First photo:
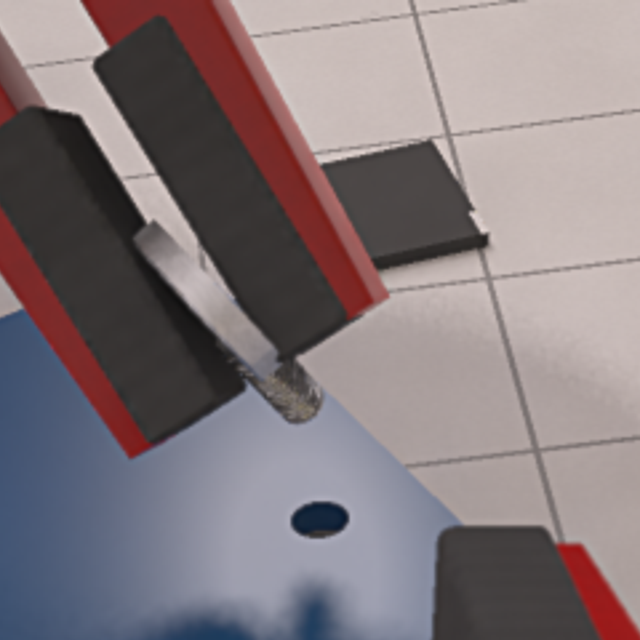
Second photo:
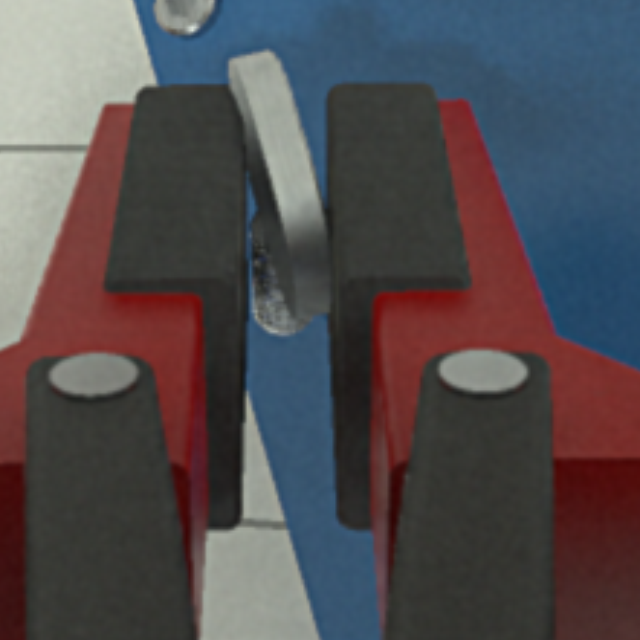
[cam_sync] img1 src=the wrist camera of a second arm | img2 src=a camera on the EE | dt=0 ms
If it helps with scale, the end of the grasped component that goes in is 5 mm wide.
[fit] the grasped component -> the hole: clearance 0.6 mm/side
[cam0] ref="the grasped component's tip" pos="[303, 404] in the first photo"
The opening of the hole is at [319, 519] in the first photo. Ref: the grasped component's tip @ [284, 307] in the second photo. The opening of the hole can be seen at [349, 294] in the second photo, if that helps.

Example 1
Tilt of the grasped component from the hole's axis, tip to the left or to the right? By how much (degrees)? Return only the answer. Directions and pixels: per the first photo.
right, 23 deg

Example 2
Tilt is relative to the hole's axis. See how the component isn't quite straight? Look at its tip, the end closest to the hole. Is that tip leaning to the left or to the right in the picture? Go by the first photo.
Right

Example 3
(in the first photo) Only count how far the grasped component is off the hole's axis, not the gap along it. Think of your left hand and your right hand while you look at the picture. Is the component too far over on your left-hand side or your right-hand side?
It's too far over on the left-hand side.

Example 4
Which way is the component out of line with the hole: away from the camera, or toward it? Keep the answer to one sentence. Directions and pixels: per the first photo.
It is out of line away from the camera.

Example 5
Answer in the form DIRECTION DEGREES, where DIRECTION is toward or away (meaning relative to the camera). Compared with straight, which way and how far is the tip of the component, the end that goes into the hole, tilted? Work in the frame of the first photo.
away 20

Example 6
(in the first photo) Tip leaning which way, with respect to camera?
Away from the camera.

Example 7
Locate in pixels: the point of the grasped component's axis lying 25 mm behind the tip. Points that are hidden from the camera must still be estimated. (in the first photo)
[184, 274]

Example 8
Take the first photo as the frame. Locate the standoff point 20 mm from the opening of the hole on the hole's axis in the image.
[306, 360]

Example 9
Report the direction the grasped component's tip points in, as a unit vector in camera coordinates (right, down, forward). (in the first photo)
[0.50, 0.36, 0.79]

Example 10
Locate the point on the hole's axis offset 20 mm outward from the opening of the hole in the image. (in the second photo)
[237, 251]

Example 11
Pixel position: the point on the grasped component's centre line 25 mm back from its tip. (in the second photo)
[282, 152]

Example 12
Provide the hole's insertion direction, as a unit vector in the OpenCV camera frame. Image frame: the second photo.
[0.46, 0.18, 0.87]

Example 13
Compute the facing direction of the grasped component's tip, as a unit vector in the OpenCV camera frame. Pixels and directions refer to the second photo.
[0.01, 0.44, 0.90]

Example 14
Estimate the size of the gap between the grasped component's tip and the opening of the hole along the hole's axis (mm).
12.5 mm

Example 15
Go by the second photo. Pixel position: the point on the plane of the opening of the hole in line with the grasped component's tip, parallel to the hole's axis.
[351, 331]

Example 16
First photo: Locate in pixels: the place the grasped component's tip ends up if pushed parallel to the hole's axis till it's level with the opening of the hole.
[311, 501]

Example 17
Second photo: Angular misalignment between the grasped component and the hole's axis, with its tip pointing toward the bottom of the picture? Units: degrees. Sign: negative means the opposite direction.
+24

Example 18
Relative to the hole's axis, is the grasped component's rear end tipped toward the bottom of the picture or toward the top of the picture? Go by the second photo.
up
